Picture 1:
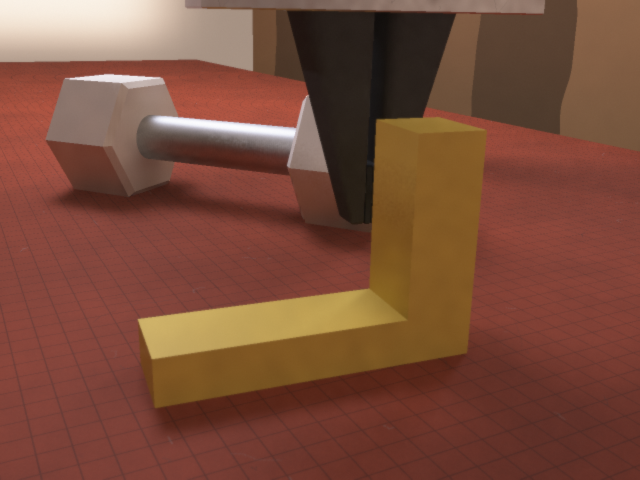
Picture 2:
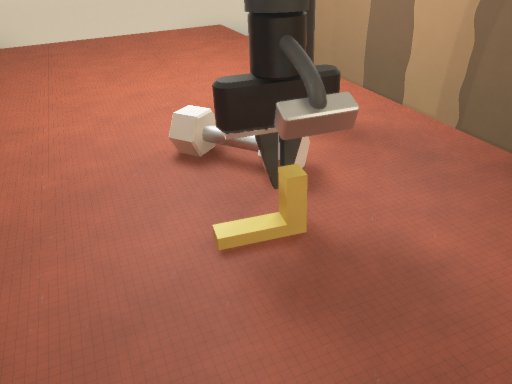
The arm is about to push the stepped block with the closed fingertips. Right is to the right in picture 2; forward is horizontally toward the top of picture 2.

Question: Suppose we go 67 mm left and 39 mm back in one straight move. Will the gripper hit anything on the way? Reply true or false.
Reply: false
